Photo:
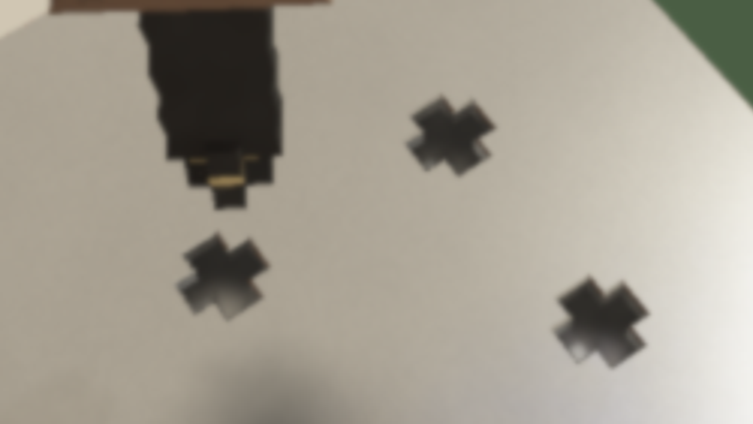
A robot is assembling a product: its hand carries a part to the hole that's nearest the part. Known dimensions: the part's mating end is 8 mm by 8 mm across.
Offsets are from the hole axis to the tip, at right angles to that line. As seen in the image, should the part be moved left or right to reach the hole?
Left
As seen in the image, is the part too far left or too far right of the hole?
Too far right
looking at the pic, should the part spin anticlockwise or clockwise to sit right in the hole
anticlockwise
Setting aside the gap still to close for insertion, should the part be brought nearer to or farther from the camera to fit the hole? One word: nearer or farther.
farther
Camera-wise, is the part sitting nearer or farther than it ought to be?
nearer
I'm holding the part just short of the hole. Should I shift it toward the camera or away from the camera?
I should shift it away from the camera.
